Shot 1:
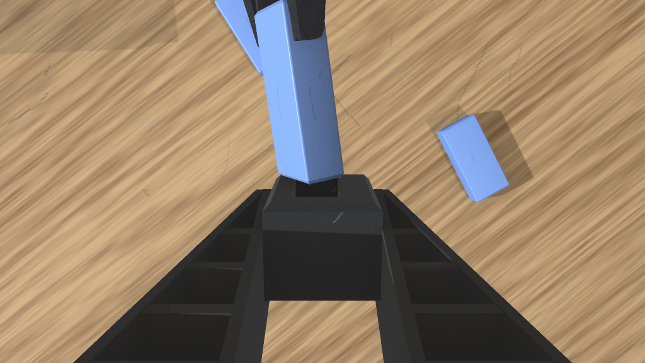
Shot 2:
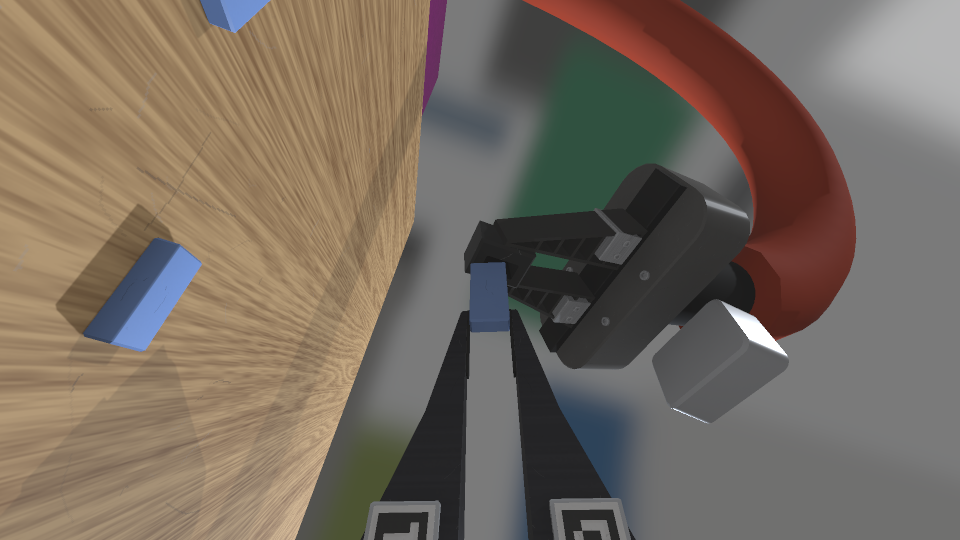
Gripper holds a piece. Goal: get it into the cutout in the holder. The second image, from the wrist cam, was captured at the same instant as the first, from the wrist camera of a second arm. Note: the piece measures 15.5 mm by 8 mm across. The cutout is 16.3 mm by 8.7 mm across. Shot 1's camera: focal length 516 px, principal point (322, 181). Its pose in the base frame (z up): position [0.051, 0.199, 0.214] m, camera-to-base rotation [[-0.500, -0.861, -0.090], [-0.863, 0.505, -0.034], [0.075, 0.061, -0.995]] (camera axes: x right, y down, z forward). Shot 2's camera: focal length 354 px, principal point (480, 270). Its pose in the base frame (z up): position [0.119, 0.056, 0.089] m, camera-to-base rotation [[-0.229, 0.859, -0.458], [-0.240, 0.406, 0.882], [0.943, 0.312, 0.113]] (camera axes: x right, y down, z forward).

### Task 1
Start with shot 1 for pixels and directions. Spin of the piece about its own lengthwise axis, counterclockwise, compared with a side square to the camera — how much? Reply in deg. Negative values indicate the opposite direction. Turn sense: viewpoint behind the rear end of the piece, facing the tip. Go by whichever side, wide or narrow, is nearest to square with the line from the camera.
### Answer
+23
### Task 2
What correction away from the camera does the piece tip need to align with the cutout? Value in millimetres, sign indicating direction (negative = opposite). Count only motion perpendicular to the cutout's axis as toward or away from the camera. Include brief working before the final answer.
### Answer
Shot 1: tip at (310, 176), cutout at (316, 186)
Shot 2: tip at (488, 268), cutout at (499, 267)
Let g be the gap along the axis, d the offset away from shot 1's camera, and s the offset to the right in shot 1
s ≈ -1.2 mm
In shot 1 it looks 2.1 mm out along the axis: 0.98 g + 0.22 d = 2.1
In shot 2 it looks -5.1 mm across the axis (right is positive): -0.85 d + 0.53 s = -5.1
Solving: g = 1.0 mm, d = 5.3 mm
Final answer: -5.3
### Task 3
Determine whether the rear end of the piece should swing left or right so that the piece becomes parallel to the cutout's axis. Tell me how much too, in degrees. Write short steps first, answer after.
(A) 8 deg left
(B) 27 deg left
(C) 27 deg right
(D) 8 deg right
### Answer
Tip at (310, 176)
30 mm back along its center line: (288, 23)
If it were straight, that would be at (309, 21)
The difference has a component of 20.8 px left
At about 5.26 px/mm, that's 20.8 / 5.26 = 4.0 mm
Its rear end leans asin(4.0 / 30) = 8° that way, so its tip points right
Final answer: D
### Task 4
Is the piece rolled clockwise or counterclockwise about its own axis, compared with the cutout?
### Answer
Counterclockwise
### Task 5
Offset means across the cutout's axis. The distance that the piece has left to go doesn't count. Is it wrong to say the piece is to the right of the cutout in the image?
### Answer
Yes
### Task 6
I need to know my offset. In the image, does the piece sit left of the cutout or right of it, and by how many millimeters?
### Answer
Left of it, 1.2 mm
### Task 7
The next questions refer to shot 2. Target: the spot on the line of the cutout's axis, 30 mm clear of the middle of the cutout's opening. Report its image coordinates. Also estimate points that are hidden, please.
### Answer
(507, 312)
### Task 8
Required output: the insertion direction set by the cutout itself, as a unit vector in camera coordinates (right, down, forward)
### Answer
[-0.06, -0.59, 0.81]
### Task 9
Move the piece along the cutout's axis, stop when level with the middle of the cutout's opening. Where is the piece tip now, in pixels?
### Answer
(487, 266)
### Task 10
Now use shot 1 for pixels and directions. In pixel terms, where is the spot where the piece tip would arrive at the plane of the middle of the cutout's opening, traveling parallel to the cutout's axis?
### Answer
(310, 181)
